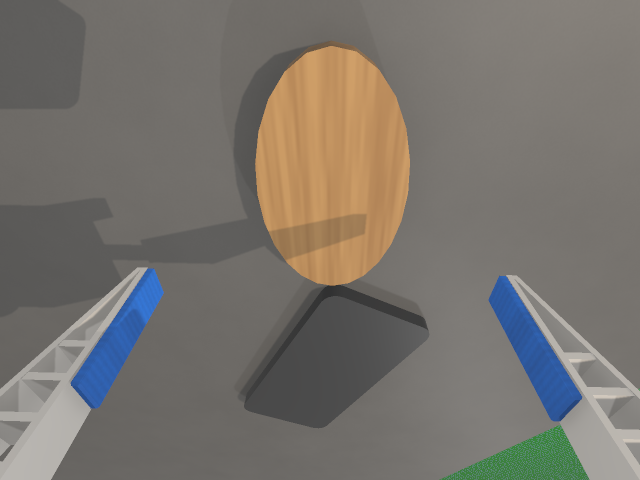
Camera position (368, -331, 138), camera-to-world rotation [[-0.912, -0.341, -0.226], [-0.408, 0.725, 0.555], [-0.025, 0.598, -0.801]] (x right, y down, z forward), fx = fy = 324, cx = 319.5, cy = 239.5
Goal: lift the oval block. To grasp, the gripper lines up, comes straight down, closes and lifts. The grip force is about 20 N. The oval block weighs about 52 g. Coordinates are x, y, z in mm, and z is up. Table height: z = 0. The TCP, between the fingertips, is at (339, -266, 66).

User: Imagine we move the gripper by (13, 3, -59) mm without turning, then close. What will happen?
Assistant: It's held firmly, and lifts cleanly.

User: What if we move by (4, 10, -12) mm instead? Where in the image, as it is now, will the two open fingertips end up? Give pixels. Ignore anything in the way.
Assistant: (158, 271) and (449, 277)
